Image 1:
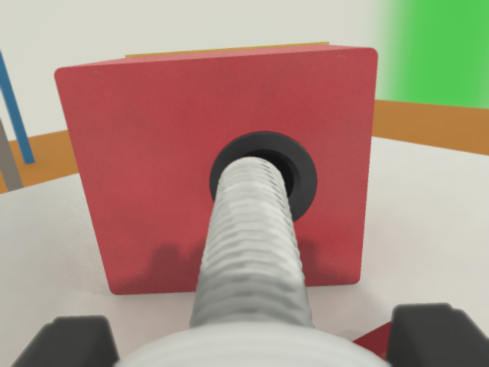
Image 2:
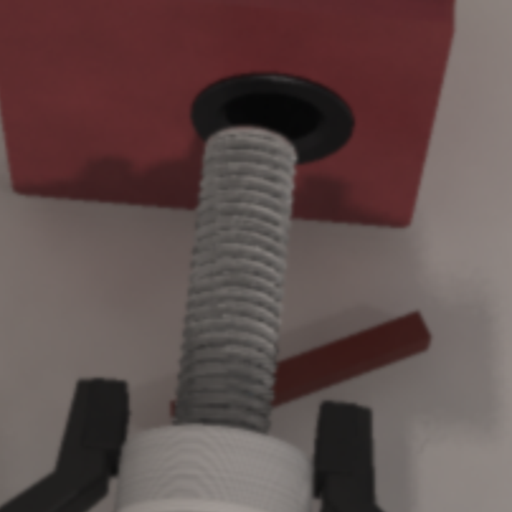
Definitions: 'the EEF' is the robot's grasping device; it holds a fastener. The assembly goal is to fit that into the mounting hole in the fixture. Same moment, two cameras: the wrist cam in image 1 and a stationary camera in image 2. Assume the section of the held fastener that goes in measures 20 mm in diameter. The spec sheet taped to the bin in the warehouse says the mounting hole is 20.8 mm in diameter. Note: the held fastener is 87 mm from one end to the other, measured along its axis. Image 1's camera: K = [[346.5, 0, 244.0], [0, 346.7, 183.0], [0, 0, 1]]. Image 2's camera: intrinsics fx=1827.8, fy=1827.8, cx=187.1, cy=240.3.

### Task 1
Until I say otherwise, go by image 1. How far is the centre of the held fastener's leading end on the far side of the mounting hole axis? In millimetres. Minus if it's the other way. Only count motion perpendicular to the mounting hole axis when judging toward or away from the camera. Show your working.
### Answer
Image 1: tip at (250, 186), mounting hole at (263, 185)
Image 2: tip at (250, 149), mounting hole at (271, 124)
Let g be the gap along the axis, d the offset away from image 1's camera, and s the offset to the right in image 1
s ≈ -3.9 mm
In image 1 it looks -0.1 mm out along the axis: 0.39 g + 0.92 d + 0.04 s = -0.1
In image 2 it looks 5.7 mm out along the axis: 0.84 g + 0.54 d - 0.01 s = 5.7
Solving: g = 9.2 mm, d = -3.8 mm
Answer: -3.8

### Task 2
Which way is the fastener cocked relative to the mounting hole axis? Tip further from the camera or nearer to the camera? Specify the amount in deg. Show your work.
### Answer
If it were straight, the fastener would be seen about 23° from end-on
It's seen about 25° from end-on
Its back end leans 25 - 23 = 2° further from the camera, so its tip points nearer to the camera
Answer: Nearer, 2 degrees
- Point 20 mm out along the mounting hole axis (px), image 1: (266, 213)
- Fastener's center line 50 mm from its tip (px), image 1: (251, 309)
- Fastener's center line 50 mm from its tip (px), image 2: (228, 363)
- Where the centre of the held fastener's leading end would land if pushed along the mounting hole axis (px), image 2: (254, 113)
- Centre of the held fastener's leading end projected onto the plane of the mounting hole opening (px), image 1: (250, 175)

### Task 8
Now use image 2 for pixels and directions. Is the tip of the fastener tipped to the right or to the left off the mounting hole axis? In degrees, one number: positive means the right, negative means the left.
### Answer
1

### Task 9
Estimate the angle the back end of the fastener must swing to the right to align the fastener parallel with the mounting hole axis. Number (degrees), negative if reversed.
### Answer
1

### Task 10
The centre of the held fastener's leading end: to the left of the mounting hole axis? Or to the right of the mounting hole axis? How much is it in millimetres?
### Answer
Left, 4.0 mm

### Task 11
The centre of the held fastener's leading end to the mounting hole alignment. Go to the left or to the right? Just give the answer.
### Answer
Right
